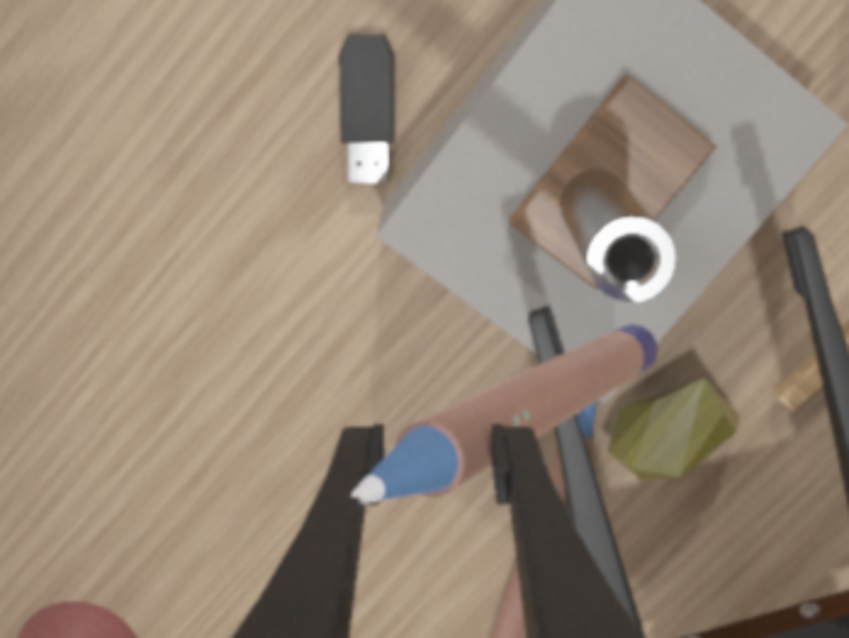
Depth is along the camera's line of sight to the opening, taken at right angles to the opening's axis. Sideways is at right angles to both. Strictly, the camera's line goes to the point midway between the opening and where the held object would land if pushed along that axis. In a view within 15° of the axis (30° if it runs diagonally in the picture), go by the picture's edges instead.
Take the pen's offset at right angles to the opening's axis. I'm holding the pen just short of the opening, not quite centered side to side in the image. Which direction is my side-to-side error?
Leftward.
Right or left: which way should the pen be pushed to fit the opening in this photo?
It should be pushed to the right.
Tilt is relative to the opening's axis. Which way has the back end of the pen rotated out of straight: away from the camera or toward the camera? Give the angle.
Toward the camera, 22°
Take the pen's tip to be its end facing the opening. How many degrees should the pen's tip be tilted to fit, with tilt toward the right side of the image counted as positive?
-17°
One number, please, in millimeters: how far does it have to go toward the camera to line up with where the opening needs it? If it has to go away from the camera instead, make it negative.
+15 mm
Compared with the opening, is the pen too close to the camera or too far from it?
Too far
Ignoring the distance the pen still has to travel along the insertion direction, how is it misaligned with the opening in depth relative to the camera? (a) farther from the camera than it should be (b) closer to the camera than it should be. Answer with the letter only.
a
